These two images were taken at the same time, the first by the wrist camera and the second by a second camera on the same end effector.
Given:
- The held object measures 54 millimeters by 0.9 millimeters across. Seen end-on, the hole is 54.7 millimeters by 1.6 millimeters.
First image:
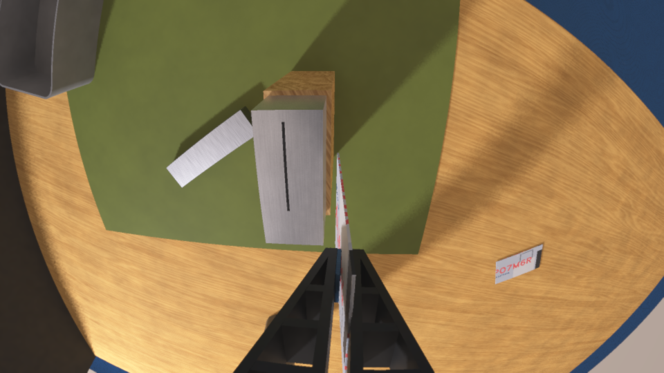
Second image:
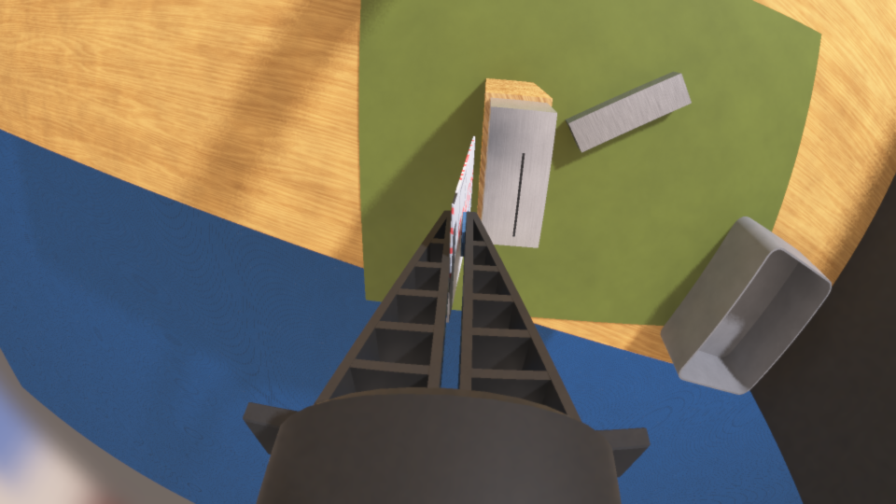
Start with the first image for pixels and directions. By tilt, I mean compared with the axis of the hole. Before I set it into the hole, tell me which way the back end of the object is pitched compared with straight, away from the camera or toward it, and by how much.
Toward the camera by 3°
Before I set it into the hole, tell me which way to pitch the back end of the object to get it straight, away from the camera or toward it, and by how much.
Away from the camera by 3°
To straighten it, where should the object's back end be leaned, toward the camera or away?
It should be leaned away from the camera.
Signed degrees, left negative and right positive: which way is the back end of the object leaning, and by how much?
+2°
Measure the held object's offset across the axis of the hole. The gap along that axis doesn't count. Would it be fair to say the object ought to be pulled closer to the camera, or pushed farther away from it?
pulled
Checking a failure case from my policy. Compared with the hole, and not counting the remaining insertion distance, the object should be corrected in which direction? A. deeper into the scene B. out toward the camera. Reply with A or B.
B
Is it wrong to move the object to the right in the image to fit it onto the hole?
Yes
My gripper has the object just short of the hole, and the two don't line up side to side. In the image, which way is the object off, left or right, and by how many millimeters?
Right, 30.4 mm
